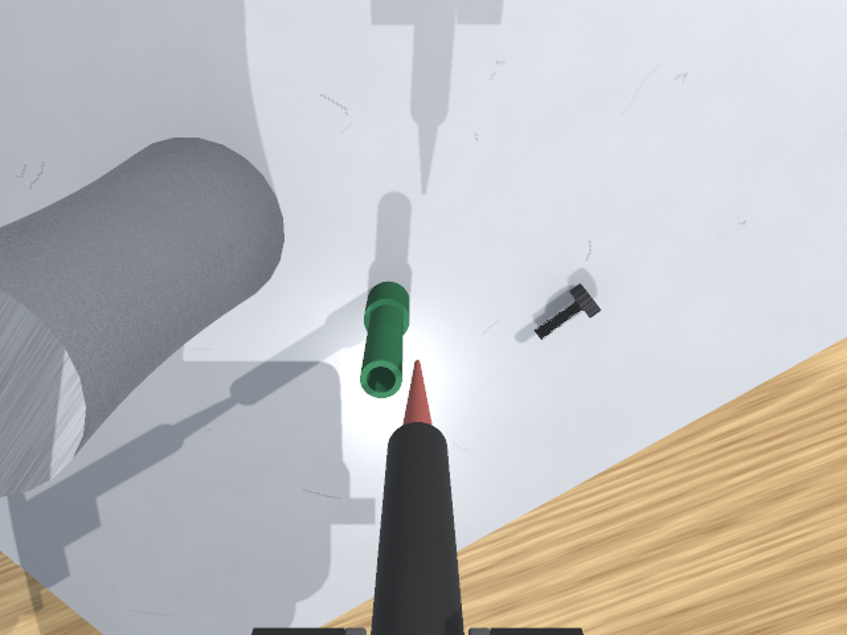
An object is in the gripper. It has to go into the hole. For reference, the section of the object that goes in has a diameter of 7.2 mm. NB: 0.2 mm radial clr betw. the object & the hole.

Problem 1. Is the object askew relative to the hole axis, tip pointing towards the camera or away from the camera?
Away
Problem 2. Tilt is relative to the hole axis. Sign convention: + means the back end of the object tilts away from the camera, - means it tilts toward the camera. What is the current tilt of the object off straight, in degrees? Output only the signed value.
-2
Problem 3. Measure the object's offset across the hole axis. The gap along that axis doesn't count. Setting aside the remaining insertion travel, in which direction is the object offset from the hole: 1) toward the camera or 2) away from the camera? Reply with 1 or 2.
1
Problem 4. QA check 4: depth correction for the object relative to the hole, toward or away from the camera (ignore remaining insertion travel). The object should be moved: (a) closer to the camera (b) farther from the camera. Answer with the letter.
b
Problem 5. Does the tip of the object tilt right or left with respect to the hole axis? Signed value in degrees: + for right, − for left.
1
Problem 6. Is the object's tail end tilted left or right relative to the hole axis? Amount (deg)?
Left, 1°
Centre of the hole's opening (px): [381, 379]
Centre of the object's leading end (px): [417, 362]
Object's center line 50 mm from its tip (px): [417, 470]
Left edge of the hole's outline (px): [366, 379]
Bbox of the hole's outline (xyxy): [366, 366, 395, 392]
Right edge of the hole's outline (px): [395, 380]
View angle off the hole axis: 27°
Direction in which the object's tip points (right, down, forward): [0.00, -0.33, 0.94]
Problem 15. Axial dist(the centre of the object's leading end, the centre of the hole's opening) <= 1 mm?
Yes
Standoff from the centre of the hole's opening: 0.0002 m
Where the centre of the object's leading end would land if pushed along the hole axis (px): [417, 362]
